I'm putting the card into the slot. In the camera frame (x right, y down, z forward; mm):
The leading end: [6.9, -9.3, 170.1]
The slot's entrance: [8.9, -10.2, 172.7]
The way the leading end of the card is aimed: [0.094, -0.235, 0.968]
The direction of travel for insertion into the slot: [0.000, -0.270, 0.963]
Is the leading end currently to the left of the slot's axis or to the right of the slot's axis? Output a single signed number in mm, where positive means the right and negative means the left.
-2.1
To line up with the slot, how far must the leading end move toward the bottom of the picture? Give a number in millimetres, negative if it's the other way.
-0.1
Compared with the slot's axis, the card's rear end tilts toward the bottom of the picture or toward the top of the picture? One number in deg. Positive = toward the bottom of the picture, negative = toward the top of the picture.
-2.0
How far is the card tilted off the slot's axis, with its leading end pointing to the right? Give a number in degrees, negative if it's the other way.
5.4
